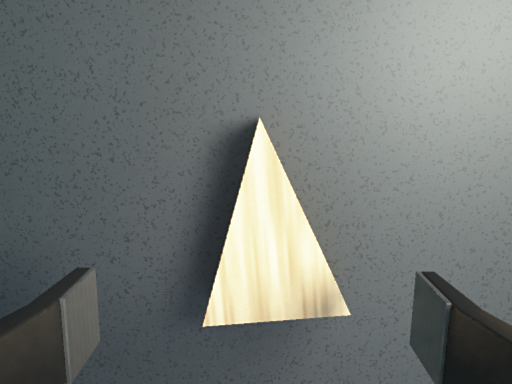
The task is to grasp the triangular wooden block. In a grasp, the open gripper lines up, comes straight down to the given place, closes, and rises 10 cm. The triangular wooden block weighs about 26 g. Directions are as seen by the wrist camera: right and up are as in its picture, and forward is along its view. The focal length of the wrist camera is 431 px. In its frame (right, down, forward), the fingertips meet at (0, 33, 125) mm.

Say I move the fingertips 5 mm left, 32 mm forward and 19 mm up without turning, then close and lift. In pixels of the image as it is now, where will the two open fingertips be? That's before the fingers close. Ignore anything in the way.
(115, 228) and (365, 231)

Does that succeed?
Yes.

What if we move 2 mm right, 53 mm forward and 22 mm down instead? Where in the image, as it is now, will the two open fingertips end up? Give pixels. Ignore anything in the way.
(150, 325) and (371, 327)

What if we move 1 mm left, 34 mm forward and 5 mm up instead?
(130, 266) and (377, 268)

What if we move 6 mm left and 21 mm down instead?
(76, 377) and (390, 380)

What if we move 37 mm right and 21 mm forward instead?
(229, 288) and (497, 291)

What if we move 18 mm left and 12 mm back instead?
(13, 316) and (361, 320)
